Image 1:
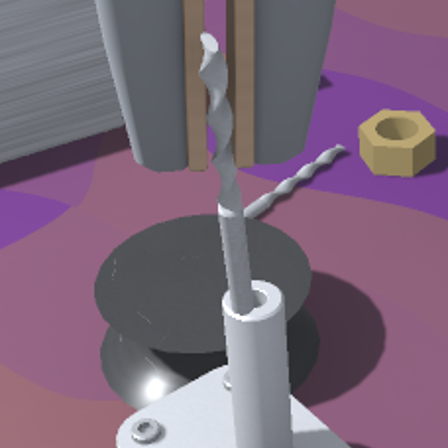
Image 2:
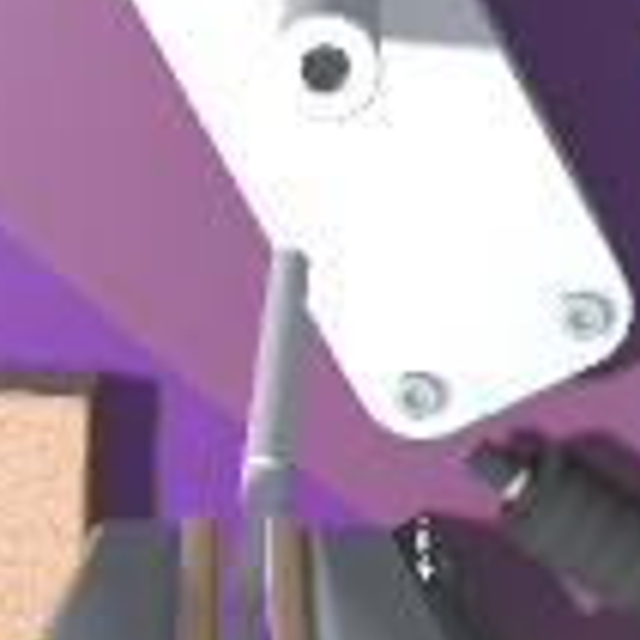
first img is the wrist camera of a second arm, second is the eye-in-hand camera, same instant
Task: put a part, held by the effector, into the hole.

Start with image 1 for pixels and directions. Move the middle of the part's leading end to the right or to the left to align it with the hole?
right
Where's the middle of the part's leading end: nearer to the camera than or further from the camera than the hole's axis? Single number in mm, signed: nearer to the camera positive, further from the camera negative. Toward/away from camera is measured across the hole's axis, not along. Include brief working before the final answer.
Image 1: leading end at (242, 306), hole at (253, 298)
Image 2: leading end at (291, 260), hole at (326, 69)
Let g be the gap along the axis, d the offset away from image 1's camera, and s the offset to the right in image 1
s ≈ -1.5 mm
In image 1 it looks -1.0 mm out along the axis: 0.77 g + 0.64 d = -1.0
In image 2 it looks 15.2 mm out along the axis: 0.23 g - 0.97 d = 15.2
Solving: g = 9.8 mm, d = -13.3 mm
Answer: 13.3
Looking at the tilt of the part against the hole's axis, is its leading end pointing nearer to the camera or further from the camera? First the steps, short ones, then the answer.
If it were straight, the part would be seen about 50° from end-on
It's seen about 31° from end-on
Its tail end leans 50 - 31 = 19° nearer to the camera, so its leading end points further from the camera
Answer: further
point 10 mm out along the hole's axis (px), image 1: (248, 244)
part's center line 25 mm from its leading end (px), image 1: (229, 200)
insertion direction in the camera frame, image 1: [0.06, 0.81, 0.58]
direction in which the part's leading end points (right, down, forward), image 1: [0.06, 0.58, 0.81]
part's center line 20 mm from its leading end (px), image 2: (269, 437)
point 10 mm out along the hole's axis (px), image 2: (324, 99)
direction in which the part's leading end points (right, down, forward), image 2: [0.15, -0.51, 0.85]
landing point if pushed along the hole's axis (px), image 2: (295, 222)
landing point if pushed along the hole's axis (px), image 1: (247, 360)
